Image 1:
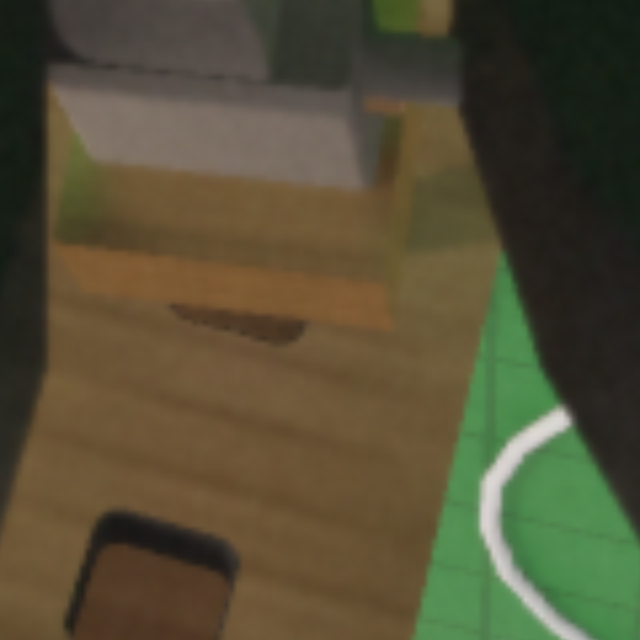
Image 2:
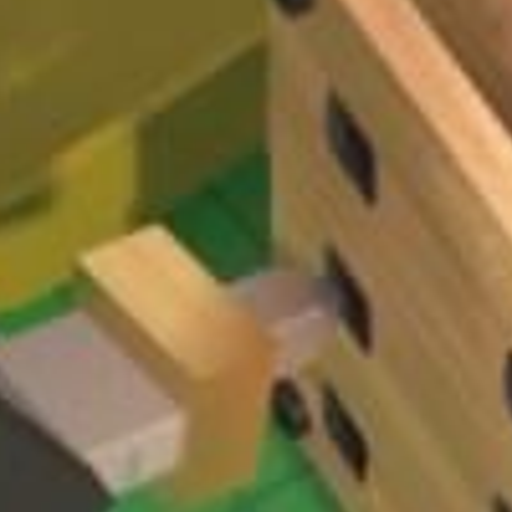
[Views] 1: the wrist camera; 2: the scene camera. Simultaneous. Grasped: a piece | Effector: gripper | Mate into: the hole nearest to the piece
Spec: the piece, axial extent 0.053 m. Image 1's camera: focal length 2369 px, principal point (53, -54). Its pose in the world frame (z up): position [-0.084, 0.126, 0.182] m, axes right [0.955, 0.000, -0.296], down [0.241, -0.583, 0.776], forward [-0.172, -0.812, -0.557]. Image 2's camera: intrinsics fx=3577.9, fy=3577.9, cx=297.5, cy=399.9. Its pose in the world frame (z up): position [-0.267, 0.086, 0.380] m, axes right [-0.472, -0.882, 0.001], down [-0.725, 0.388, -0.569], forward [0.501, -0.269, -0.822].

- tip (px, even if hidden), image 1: (288, 248)
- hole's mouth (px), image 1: (247, 270)
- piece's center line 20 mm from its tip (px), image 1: (247, 139)
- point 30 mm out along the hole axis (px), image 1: (283, 14)
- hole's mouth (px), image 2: (347, 299)
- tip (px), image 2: (329, 298)
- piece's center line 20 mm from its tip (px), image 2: (161, 372)
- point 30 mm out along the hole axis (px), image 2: (61, 423)
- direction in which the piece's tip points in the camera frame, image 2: [0.78, -0.35, 0.51]
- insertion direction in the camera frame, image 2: [0.88, -0.39, 0.27]
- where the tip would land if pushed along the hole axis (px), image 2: (336, 296)
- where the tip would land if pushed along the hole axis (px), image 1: (287, 253)

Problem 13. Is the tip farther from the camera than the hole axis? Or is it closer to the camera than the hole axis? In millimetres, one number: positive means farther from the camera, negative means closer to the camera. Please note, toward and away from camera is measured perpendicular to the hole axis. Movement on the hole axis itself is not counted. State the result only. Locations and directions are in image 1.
1.8

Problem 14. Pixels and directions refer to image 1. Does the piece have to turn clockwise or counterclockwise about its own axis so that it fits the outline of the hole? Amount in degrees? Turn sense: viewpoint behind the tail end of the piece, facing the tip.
5 deg clockwise

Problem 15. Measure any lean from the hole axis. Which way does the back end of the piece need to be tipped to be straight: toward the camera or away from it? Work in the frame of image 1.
The back end needs to be tipped away from the camera.

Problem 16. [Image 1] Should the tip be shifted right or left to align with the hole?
left

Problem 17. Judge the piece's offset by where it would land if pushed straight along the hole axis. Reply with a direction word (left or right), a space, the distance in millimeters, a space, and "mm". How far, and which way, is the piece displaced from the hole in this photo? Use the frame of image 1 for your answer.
right 2.4 mm

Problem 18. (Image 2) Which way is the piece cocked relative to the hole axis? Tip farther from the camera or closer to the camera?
farther

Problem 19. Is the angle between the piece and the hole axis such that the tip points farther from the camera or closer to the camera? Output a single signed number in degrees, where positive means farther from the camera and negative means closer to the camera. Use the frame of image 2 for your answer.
15
